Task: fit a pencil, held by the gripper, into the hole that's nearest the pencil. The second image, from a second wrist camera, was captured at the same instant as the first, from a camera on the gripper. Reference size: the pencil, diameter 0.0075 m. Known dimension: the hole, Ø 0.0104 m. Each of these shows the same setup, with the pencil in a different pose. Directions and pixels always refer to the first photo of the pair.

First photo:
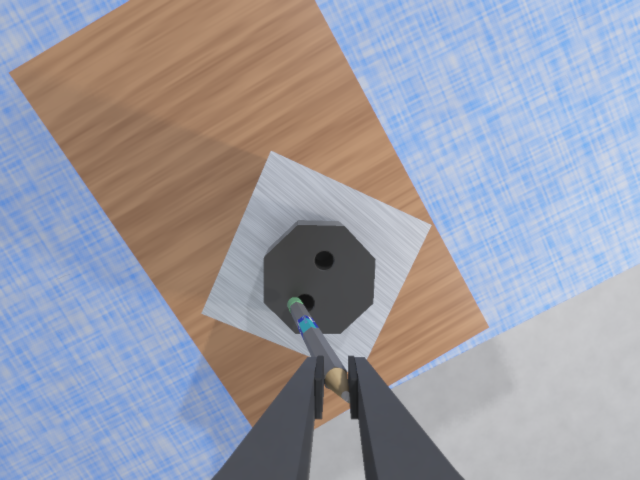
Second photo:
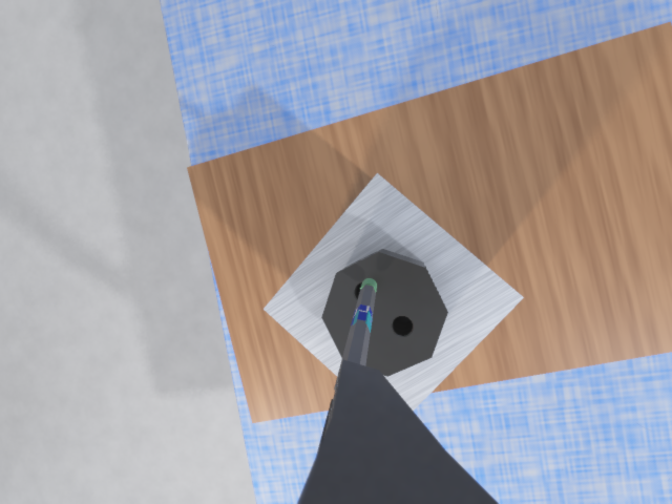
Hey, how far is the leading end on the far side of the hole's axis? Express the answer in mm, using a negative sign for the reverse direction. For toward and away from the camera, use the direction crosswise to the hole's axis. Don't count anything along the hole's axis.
-1.7

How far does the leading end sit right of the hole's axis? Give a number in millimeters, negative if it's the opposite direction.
-5.5

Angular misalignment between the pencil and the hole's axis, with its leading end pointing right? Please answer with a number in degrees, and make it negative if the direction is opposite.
-8

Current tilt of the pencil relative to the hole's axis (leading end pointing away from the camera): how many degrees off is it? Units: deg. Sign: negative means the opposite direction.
+5

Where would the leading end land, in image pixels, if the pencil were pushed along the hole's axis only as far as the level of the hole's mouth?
(294,300)

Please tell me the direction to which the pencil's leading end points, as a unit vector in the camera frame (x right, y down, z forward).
[-0.21, -0.06, 0.98]

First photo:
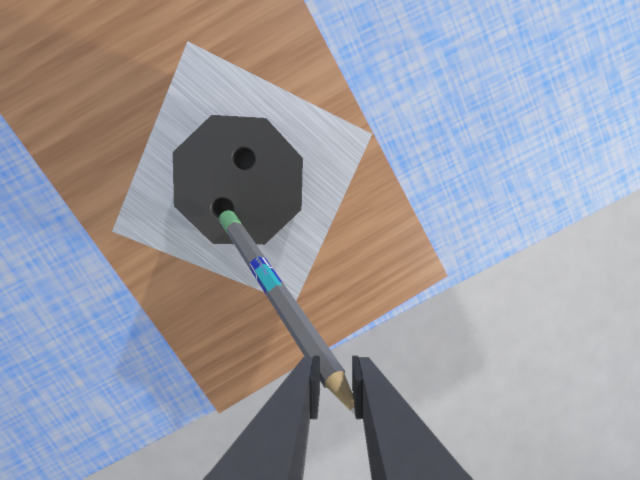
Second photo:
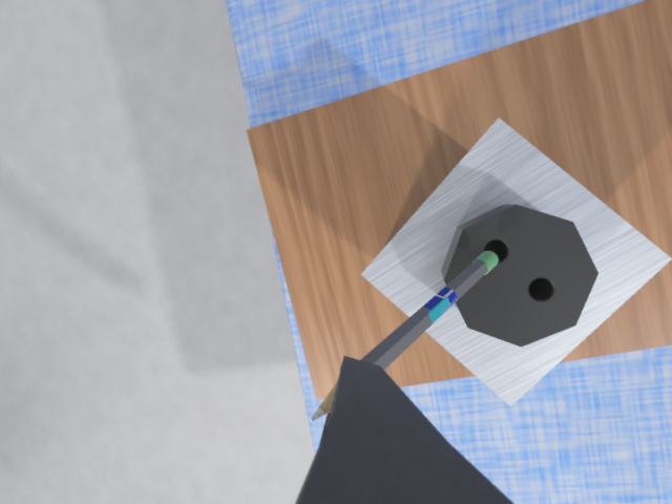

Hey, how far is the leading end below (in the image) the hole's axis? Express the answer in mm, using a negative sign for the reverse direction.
+3.1

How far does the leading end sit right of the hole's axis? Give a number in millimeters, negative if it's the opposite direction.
+3.0

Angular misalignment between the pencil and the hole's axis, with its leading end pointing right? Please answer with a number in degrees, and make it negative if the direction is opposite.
-24

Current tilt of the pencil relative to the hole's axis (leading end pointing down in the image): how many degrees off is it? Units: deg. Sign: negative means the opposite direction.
-24

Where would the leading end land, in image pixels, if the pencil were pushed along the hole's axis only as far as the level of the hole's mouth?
(229,215)

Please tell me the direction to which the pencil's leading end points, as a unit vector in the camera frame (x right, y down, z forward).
[-0.50, -0.52, 0.69]
